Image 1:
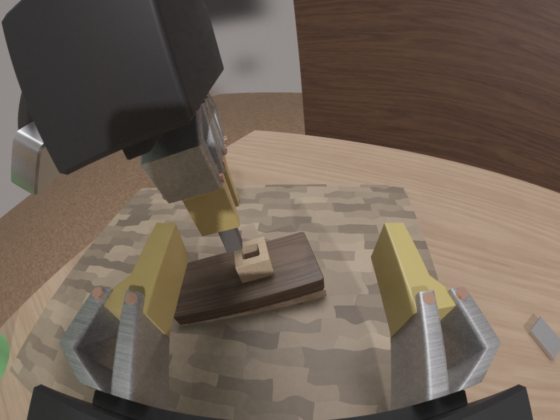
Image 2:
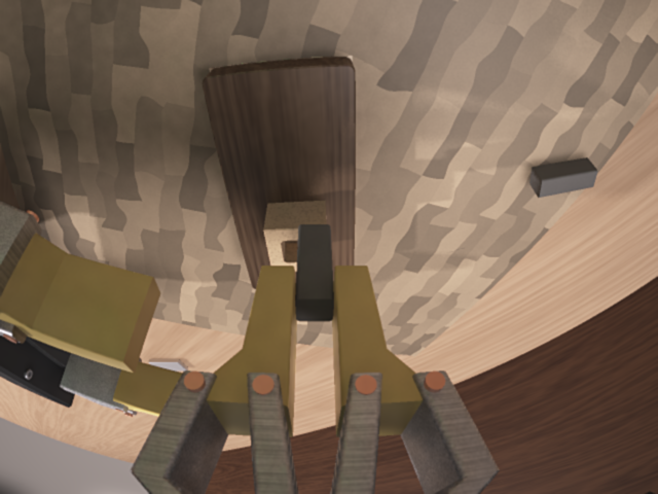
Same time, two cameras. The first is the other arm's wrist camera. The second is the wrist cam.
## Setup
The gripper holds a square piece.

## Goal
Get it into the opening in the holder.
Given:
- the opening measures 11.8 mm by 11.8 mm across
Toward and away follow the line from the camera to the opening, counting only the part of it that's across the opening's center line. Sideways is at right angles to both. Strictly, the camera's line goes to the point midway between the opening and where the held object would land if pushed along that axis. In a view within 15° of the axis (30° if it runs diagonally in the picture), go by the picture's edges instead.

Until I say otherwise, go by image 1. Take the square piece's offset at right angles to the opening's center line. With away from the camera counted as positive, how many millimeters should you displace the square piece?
-8.4 mm
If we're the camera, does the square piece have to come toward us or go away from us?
toward us
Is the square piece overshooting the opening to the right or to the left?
left
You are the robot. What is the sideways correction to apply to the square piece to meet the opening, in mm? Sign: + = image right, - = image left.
+8.3 mm
